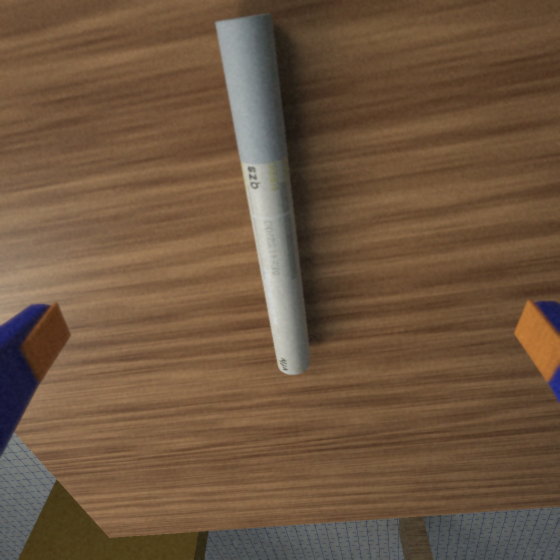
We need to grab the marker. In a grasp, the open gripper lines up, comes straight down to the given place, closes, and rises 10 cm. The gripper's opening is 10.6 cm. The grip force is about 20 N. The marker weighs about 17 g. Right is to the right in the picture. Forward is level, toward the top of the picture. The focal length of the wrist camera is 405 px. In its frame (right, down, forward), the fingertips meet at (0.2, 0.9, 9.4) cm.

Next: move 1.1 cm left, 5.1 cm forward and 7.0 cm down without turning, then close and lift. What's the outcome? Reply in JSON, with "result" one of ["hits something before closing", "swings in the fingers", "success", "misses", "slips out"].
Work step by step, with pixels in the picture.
Open fingertips: (81, 43) and (430, 35)
Their height above the table: 0.3 cm
Way in: clear.
The fingers overlap it by 1.3 cm from their tips.
Width at the pads: 1.6 cm
Once gripped, the pads press on it head-on.
Weight: about 17 g
Center of mass: (275, 232), 6.4 cm horizontally from the middle of where it's gripped
The pads can hold that.
Answer: {"result": "success"}
